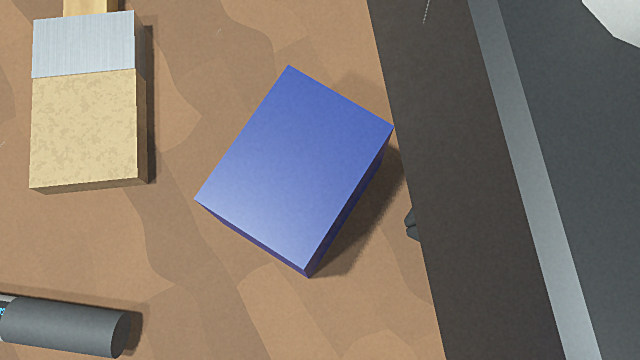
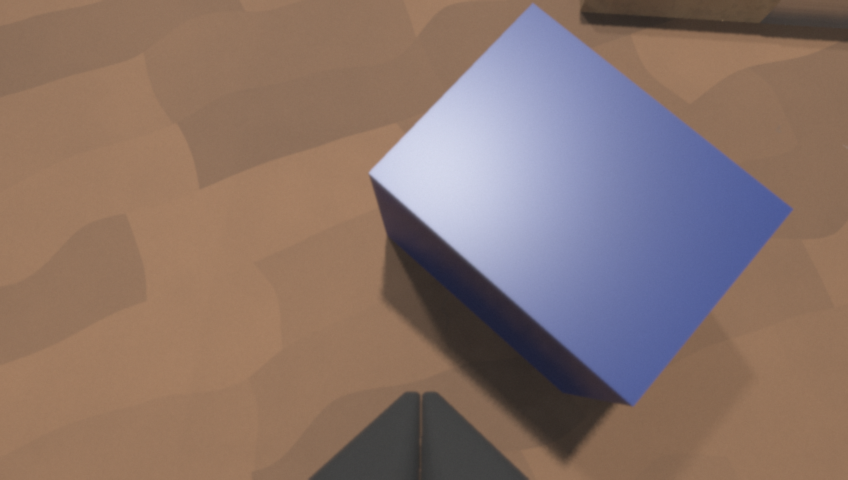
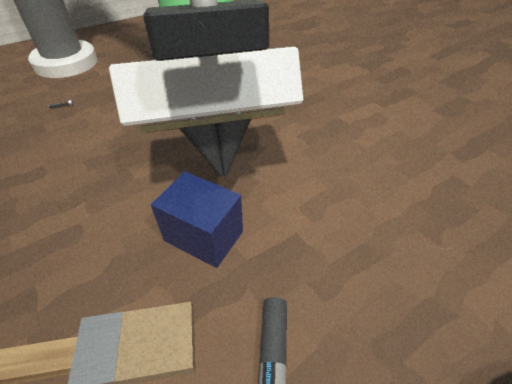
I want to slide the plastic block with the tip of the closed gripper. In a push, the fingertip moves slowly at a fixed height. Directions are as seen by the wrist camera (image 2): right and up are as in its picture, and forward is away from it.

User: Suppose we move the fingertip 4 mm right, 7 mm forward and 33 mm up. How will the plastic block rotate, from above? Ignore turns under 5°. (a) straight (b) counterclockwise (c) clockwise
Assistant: c

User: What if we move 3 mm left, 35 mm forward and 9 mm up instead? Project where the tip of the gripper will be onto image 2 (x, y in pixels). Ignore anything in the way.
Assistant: (408, 327)

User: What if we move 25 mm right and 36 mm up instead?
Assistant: (571, 192)

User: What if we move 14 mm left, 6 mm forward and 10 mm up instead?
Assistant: (343, 345)

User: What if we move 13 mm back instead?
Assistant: (420, 434)
